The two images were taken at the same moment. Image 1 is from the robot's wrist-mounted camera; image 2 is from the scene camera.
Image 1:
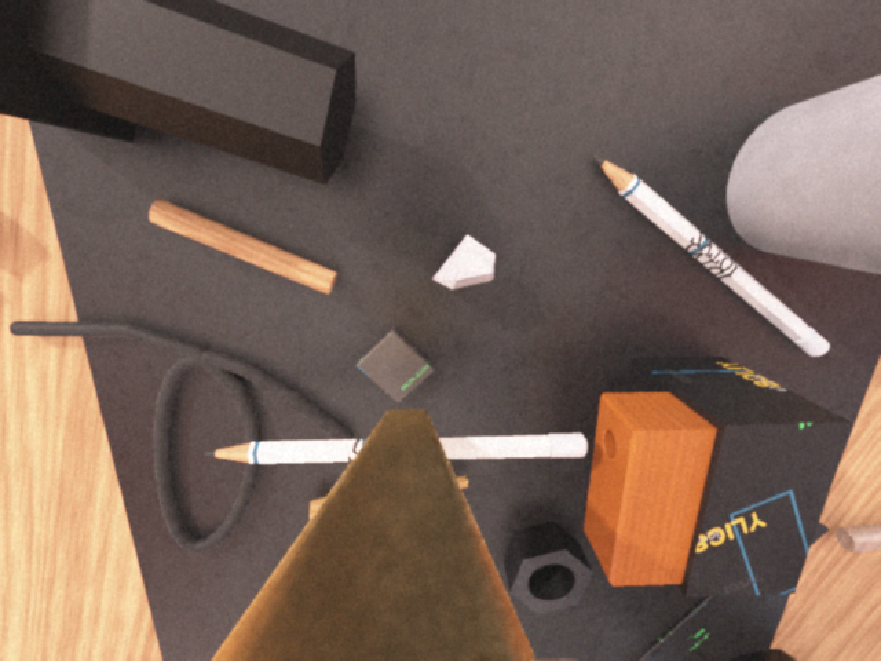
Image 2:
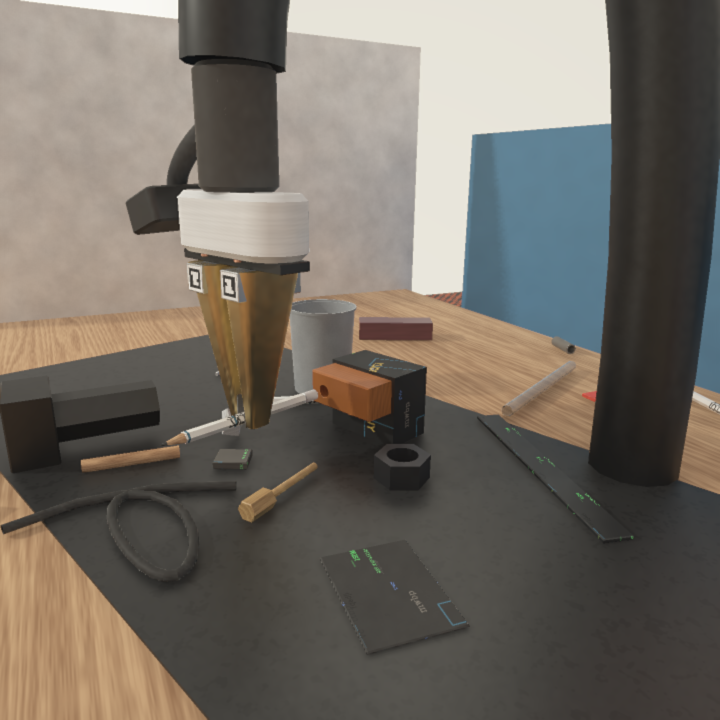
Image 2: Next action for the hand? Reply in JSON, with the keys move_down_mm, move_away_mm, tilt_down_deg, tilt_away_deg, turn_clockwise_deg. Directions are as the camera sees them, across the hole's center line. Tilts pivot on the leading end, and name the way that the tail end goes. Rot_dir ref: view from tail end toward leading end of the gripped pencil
{"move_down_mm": 0.0, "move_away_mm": 0.0, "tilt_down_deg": 0, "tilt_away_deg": 0, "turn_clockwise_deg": 0}
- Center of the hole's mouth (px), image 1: (608, 444)
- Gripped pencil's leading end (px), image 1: (584, 444)
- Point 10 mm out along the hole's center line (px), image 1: (578, 445)
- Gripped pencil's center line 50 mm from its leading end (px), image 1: (431, 448)
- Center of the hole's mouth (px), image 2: (323, 391)
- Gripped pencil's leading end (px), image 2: (315, 394)
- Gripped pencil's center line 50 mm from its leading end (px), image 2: (259, 412)
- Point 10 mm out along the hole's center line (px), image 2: (313, 394)
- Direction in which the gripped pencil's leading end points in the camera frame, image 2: [0.69, -0.21, 0.69]
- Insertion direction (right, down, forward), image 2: [0.69, -0.21, 0.69]
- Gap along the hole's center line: 8.1 mm
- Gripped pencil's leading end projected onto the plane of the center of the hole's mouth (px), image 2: (323, 391)
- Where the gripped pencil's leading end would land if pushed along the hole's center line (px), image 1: (608, 444)
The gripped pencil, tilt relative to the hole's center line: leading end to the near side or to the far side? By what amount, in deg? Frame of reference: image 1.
0°
